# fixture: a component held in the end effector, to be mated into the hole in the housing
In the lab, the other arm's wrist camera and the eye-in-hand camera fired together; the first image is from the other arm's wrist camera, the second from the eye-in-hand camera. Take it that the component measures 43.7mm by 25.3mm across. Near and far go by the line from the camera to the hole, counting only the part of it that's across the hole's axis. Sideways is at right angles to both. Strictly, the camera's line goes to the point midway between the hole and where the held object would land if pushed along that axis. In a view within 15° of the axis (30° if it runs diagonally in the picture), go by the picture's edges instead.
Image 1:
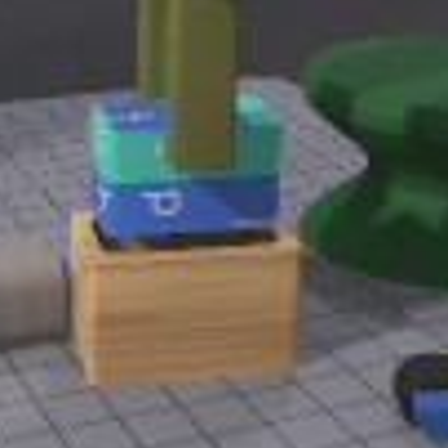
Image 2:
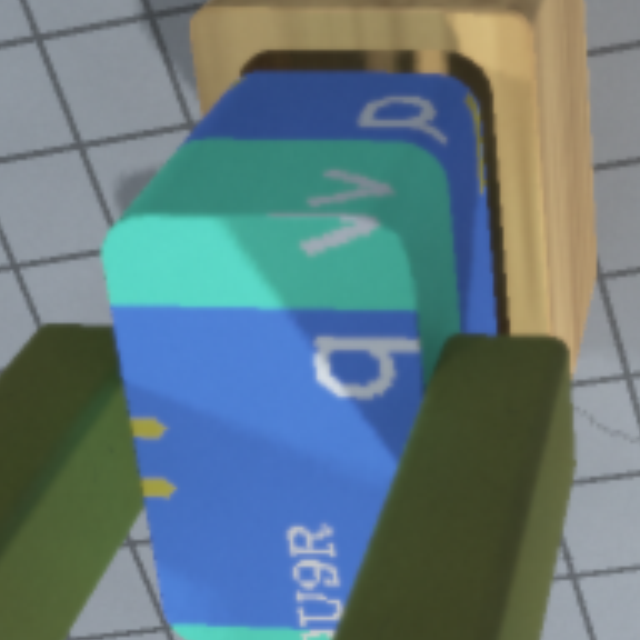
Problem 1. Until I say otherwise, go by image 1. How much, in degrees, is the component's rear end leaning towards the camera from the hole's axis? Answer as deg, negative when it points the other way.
0
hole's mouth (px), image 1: (183, 229)
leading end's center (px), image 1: (183, 214)
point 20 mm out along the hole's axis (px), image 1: (184, 152)
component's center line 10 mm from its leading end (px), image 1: (184, 176)
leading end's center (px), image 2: (368, 268)
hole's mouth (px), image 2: (380, 246)
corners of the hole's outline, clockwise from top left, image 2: (231, 48), (489, 51), (517, 428), (281, 421)
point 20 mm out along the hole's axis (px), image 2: (318, 370)
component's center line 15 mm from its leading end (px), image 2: (321, 363)
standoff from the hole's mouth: 4.0 mm
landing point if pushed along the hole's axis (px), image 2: (379, 246)
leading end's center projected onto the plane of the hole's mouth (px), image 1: (183, 229)

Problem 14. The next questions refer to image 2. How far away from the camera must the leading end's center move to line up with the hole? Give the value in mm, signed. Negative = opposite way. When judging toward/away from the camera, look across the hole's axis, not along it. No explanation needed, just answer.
0.0
